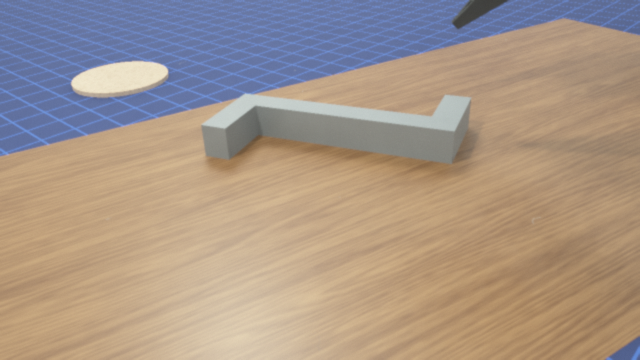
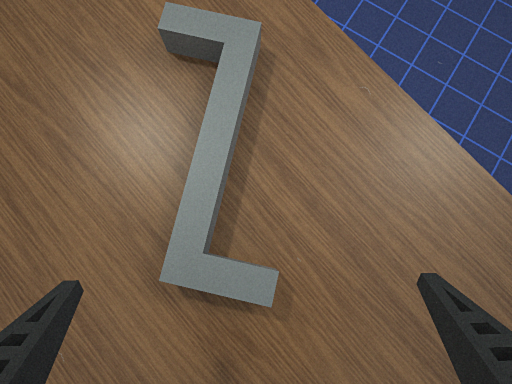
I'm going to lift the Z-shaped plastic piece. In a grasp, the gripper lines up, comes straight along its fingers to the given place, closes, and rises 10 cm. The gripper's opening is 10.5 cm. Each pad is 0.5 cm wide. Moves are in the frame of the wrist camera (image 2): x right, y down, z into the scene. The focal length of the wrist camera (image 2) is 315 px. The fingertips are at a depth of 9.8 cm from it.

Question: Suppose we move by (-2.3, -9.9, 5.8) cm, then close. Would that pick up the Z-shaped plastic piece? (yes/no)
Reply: no

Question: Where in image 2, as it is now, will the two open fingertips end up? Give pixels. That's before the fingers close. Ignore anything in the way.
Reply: (100, 50) and (313, 48)

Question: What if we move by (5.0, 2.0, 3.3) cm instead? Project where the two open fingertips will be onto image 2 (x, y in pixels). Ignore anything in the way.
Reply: (245, 309) and (497, 303)

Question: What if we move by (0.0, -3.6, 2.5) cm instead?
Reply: (116, 173) and (386, 169)

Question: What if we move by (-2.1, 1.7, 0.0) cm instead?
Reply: (14, 339) and (353, 331)

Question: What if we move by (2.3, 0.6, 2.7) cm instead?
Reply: (178, 281) and (441, 275)

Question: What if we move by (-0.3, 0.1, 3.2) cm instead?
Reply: (117, 263) and (371, 258)

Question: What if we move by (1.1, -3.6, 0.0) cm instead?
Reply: (117, 168) and (454, 163)
